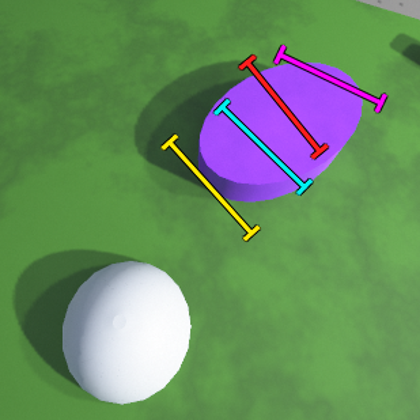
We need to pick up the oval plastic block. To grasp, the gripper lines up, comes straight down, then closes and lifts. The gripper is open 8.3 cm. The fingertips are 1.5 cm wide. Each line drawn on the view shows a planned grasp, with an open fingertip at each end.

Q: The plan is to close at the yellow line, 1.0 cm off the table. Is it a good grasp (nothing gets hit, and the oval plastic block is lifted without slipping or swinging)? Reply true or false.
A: false
